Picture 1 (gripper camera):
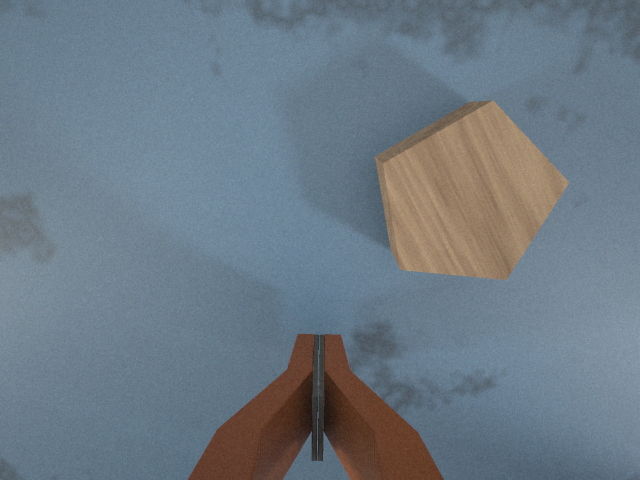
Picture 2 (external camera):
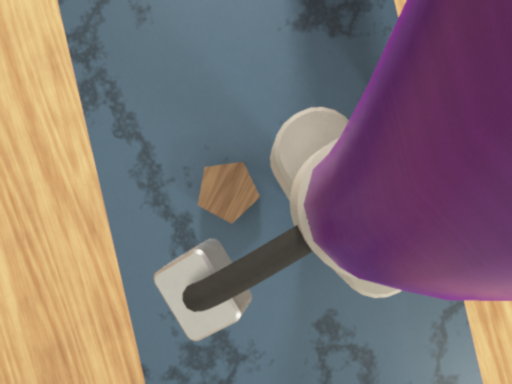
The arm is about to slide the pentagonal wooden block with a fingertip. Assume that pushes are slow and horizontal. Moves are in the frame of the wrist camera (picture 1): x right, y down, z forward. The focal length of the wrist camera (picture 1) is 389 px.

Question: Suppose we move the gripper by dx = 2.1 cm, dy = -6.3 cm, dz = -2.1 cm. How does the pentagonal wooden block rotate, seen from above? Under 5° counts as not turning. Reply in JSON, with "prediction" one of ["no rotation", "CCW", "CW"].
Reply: {"prediction": "CW"}

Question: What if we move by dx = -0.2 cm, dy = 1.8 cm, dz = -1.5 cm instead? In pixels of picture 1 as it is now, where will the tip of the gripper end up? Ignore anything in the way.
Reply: (310, 435)
